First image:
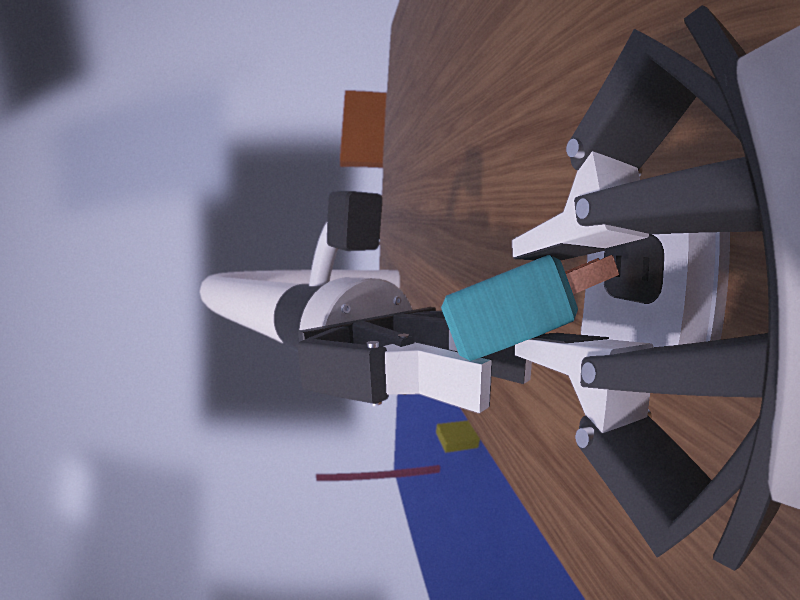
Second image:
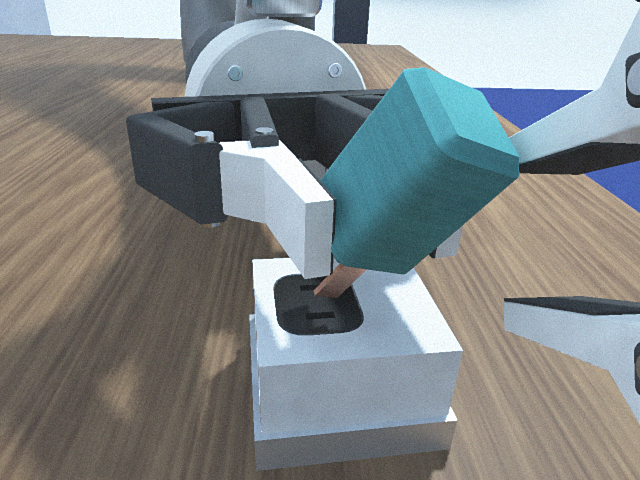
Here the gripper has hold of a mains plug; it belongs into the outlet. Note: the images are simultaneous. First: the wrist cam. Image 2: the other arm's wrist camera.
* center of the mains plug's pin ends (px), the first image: (608, 265)
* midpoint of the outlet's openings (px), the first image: (631, 267)
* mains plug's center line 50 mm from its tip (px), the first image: (467, 322)
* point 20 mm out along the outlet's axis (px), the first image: (591, 263)
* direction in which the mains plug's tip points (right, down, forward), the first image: [0.89, -0.36, -0.27]
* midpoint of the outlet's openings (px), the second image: (316, 300)
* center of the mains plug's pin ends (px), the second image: (319, 273)
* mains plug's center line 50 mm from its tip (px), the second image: (453, 130)
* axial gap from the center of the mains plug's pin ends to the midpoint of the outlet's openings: 10 mm
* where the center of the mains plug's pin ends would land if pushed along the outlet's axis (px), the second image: (318, 305)
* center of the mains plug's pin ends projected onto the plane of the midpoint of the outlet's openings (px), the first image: (626, 267)

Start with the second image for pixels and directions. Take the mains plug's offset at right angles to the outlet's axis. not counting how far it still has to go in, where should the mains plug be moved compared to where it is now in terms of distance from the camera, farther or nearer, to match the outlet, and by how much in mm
farther, 2 mm

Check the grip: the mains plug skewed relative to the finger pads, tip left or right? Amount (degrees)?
left, 20°

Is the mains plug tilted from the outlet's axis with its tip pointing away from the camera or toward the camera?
away

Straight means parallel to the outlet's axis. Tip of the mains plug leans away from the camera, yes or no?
Yes

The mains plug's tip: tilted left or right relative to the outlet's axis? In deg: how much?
left, 28°

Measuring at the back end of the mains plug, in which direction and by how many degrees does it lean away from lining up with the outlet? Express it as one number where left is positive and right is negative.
-28°

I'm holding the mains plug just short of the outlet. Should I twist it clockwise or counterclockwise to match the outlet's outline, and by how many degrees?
Clockwise, 10 degrees.

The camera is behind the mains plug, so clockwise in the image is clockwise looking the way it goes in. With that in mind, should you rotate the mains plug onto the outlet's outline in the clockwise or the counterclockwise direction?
Rotate it in the clockwise direction.
